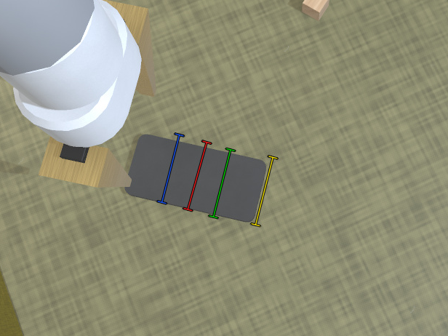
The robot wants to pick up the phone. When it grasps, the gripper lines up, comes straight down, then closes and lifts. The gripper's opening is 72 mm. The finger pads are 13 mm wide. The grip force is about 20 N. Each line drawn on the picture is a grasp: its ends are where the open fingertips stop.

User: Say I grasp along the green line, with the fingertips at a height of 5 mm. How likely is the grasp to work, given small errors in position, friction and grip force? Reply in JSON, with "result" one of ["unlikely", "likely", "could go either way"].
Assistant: {"result": "likely"}
